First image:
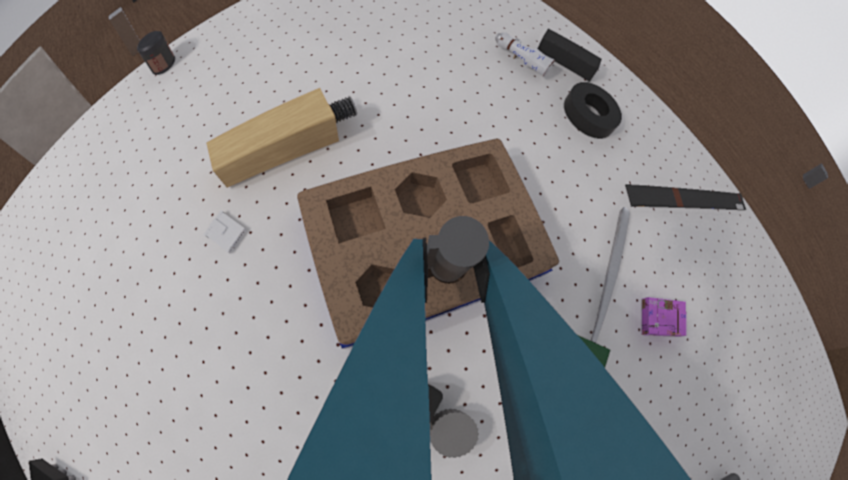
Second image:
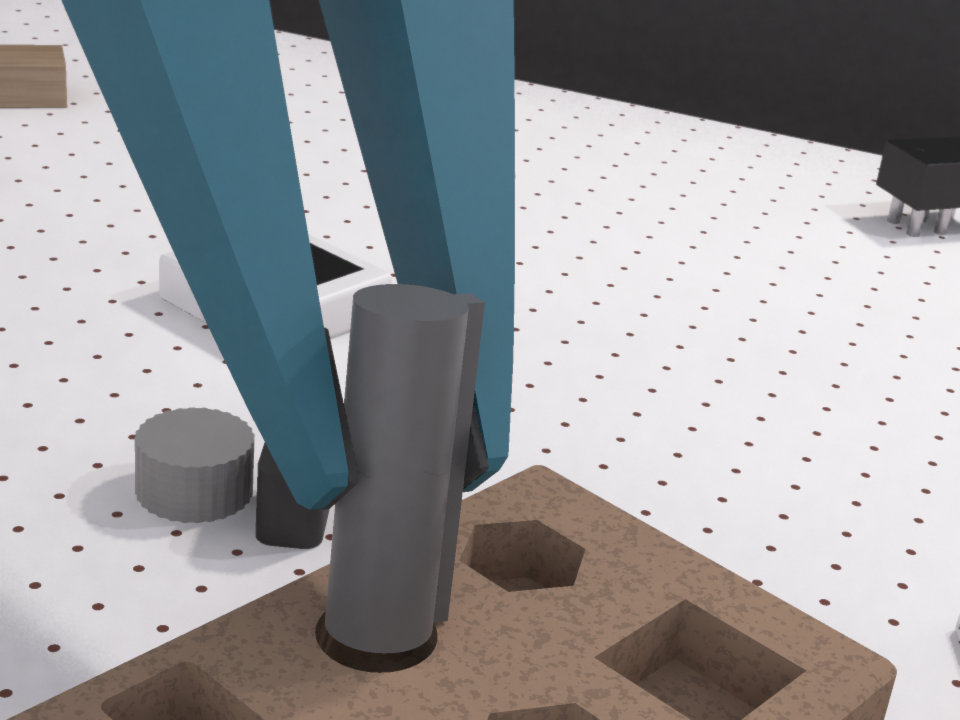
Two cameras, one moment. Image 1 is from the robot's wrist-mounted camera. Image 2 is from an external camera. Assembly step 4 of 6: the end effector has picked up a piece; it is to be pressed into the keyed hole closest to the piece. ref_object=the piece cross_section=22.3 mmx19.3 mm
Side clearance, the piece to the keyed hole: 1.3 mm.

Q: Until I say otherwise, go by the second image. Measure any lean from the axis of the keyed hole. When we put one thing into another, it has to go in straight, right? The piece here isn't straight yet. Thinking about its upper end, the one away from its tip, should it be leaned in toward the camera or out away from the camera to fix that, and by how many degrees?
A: In toward the camera, 8 degrees.
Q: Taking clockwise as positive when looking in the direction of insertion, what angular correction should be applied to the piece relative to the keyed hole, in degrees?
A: -18°
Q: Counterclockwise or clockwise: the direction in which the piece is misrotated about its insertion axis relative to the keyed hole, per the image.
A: clockwise
